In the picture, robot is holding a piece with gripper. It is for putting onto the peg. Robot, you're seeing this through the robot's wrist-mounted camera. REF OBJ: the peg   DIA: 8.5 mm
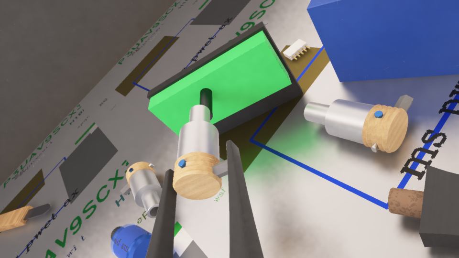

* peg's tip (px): (205, 116)
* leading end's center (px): (199, 112)
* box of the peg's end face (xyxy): [199, 111, 212, 121]
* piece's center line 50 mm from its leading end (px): (197, 179)
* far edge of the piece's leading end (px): (199, 119)
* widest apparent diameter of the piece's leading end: 20 px
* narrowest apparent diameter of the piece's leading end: 15 px
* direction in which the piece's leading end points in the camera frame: [-0.05, -0.70, 0.71]
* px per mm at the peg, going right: 1.6

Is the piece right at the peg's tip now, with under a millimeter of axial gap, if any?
yes
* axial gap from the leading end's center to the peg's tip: 0.2 mm
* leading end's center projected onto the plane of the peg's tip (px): (199, 112)

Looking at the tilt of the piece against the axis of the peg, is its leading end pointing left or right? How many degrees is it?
0 degrees

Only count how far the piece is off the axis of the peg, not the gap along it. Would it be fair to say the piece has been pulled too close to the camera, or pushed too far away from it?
pulled

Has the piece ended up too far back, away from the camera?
No

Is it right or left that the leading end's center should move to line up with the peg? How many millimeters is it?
right, 3.7 mm
